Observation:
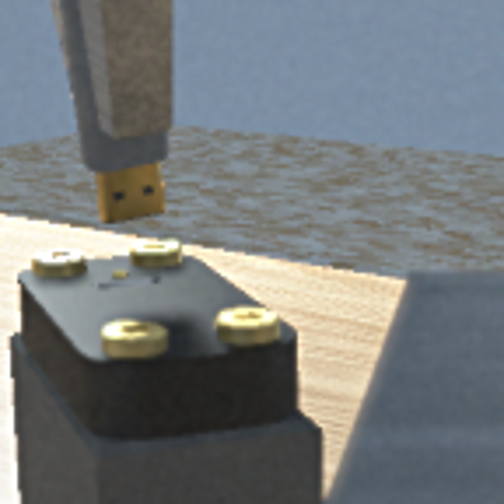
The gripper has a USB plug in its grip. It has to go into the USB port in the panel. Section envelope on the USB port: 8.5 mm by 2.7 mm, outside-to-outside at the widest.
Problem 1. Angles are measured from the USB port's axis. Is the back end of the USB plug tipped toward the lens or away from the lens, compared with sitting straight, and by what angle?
Toward the lens, 6°

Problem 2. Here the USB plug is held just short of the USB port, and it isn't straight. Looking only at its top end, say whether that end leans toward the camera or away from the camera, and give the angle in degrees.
Toward the camera, 6°

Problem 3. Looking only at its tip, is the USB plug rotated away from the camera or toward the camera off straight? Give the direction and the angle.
Away from the camera, 6°

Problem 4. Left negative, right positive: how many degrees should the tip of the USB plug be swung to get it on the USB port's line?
-5°

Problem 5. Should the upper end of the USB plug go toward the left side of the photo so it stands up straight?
No

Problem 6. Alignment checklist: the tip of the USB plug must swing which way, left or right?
left

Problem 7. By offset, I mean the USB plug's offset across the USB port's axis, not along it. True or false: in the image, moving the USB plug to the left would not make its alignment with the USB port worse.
True

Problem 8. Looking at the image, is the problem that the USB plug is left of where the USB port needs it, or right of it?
It's right of it.
